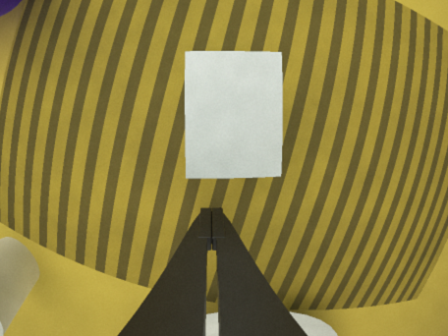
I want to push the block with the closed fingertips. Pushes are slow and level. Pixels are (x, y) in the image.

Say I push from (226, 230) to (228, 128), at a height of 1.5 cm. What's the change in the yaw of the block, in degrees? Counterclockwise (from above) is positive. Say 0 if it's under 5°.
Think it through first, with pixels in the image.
In the image, it goes mostly up.
The center of mass is at (229, 112).
The push's line passes through the center of mass.
Pushing up, through the center of mass, slides it with almost no turn.
Answer: 0
